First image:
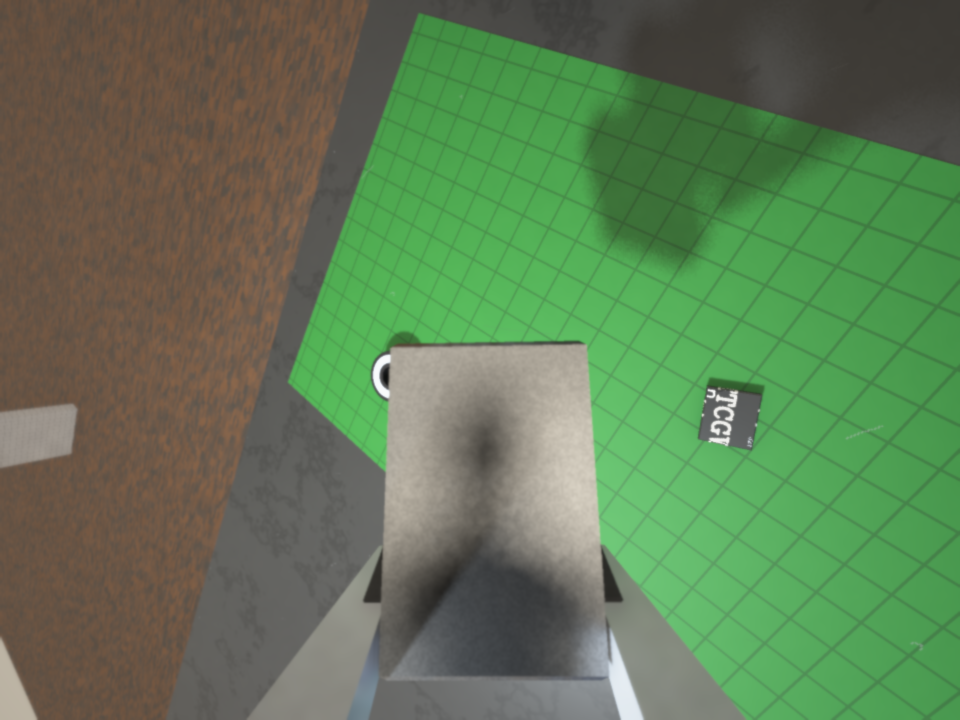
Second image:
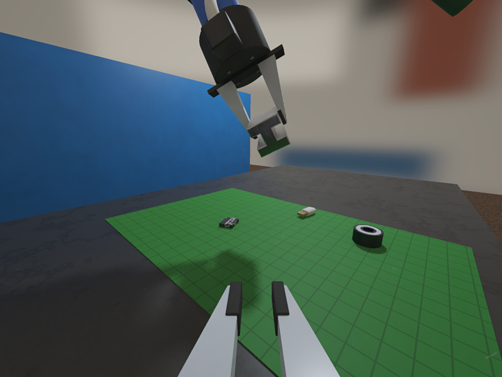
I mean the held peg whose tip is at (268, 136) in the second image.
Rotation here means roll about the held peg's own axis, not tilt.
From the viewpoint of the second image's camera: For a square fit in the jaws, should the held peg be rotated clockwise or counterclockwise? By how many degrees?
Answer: 0 deg

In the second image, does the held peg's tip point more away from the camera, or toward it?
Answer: toward
